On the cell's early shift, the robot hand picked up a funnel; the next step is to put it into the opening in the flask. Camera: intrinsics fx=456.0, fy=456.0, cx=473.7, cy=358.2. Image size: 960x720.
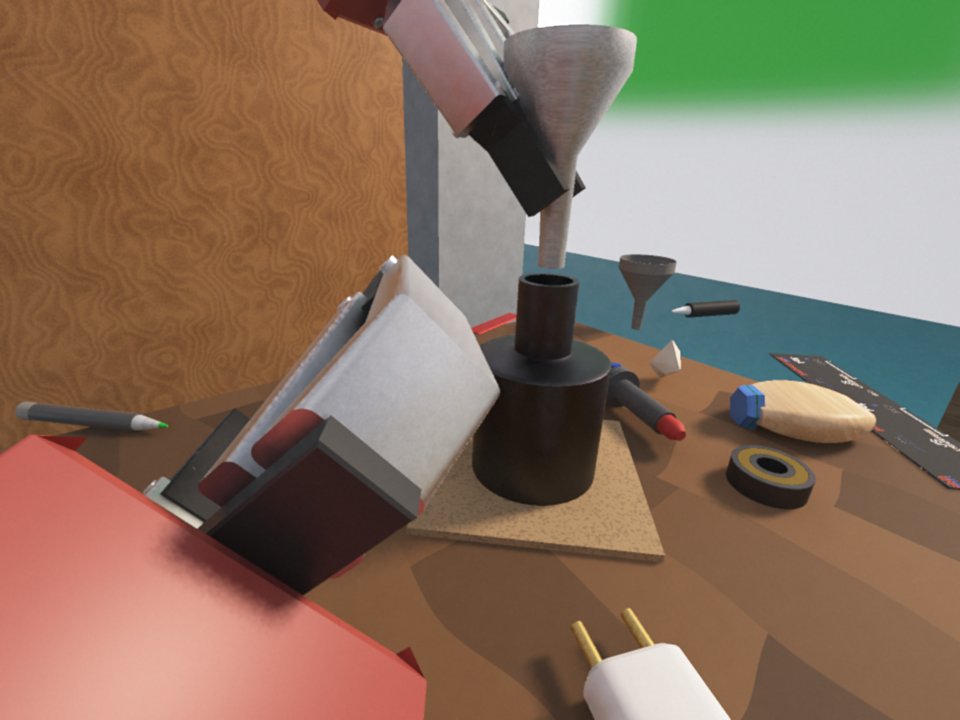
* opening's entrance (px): (548, 279)
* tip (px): (551, 266)
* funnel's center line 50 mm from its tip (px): (560, 147)
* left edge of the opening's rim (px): (524, 278)
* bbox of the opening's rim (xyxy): [524, 274, 573, 285]
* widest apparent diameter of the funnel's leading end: 26 px
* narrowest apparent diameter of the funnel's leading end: 5 px
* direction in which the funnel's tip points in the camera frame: [-0.01, 0.92, 0.38]
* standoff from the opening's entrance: 0.0044 m
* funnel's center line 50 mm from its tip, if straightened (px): (561, 147)
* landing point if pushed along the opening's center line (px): (550, 275)

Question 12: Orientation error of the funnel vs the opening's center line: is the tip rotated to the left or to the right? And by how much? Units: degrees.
right, 1°

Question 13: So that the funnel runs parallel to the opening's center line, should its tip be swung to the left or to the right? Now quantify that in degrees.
left, 1°

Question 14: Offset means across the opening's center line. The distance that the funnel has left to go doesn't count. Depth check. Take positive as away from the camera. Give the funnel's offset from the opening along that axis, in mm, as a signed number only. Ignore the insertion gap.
+8.2

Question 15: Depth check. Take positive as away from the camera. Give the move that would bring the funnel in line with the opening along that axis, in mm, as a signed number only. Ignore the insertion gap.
-8.2
